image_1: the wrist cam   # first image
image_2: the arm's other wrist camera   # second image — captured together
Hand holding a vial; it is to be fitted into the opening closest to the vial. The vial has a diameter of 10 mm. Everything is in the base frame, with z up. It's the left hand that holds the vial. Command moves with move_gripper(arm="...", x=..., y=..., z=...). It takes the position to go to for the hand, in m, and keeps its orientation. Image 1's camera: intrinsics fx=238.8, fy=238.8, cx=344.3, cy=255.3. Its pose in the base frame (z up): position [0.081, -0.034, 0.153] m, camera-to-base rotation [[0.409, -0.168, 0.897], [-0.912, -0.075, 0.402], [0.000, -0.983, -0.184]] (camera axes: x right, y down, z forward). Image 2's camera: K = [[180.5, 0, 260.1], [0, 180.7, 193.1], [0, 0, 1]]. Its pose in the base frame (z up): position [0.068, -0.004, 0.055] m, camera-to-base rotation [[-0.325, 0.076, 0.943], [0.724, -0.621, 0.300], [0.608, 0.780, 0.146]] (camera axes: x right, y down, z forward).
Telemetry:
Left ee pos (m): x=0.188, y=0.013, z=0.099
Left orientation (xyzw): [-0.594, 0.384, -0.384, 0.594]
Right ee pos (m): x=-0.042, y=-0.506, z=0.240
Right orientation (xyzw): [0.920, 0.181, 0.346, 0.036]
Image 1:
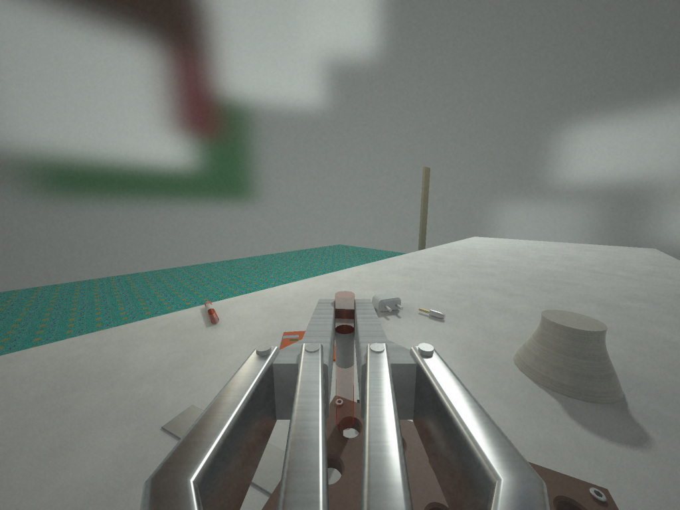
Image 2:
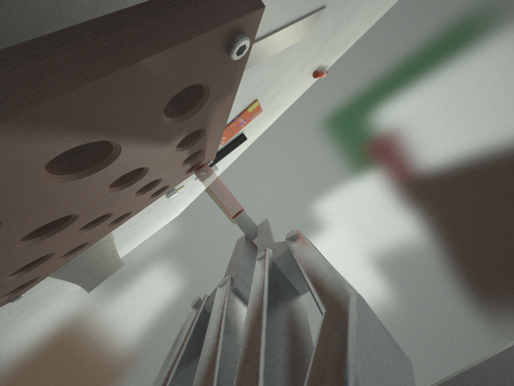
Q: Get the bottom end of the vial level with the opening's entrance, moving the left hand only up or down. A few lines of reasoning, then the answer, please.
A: Now at x=0.188, y=0.013, z=0.099
Move by x=0.000, y=0.000, z=-0.002
x: 0.188 + 0.000 = 0.188
y: 0.013 + 0.000 = 0.013
z: 0.099 - 0.002 = 0.097
Answer: move_gripper(arm="left", x=0.188, y=0.013, z=0.097)
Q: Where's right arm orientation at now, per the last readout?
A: [0.920, 0.181, 0.346, 0.036]
